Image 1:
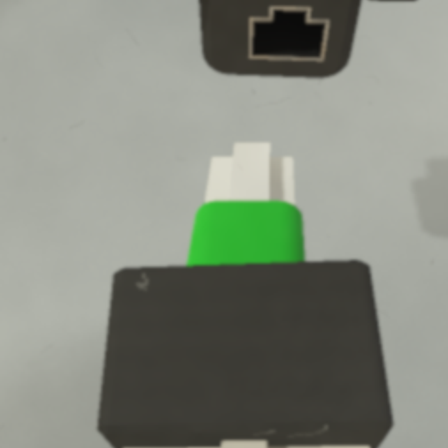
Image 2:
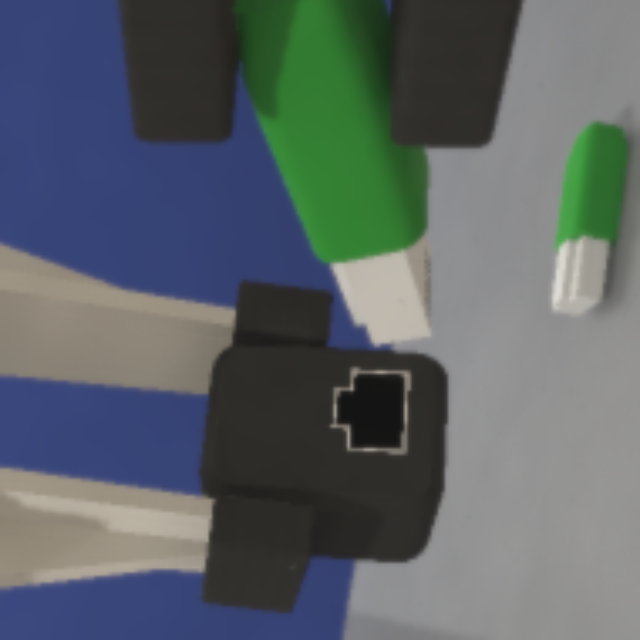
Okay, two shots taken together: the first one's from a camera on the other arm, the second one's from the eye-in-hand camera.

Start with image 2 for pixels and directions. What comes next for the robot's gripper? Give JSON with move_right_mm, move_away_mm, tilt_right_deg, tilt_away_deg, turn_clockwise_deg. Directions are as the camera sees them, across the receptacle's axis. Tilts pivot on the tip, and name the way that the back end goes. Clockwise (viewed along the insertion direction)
{"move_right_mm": -0.8, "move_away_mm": 4.1, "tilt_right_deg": 19, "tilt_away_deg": 0, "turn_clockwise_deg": 2}
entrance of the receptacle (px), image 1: [287, 39]
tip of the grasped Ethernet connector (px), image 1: [252, 175]
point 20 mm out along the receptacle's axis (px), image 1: [283, 124]
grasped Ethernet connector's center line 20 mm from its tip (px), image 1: [247, 260]
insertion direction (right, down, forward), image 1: [0.10, -0.86, 0.50]
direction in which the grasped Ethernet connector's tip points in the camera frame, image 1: [0.08, -0.66, 0.75]
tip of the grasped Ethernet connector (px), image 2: [403, 300]
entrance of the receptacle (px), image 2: [378, 410]
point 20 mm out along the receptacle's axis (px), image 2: [392, 325]
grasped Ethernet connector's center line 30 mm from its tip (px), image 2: [333, 94]
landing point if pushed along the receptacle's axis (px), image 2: [379, 436]
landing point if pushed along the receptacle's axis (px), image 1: [263, 40]
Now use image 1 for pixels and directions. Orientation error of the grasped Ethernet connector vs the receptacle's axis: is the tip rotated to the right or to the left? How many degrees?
left, 1 degree
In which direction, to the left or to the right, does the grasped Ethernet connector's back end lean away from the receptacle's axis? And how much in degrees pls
right, 1 degree
